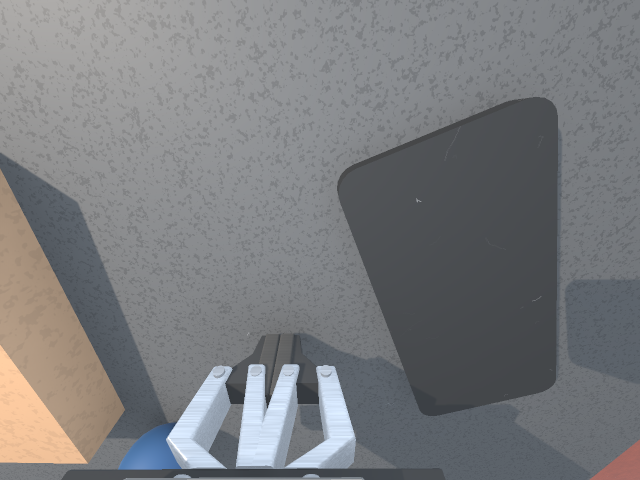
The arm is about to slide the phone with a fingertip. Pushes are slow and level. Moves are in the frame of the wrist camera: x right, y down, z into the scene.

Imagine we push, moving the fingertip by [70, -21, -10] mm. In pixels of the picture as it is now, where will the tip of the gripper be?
[430, 309]

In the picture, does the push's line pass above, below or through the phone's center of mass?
Through it

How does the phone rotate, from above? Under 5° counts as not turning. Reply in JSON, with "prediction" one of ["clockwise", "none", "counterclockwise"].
{"prediction": "none"}

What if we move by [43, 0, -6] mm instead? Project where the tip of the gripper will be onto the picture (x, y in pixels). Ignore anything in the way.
[371, 351]

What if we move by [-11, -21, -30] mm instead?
[240, 323]

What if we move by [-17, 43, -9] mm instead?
[242, 445]
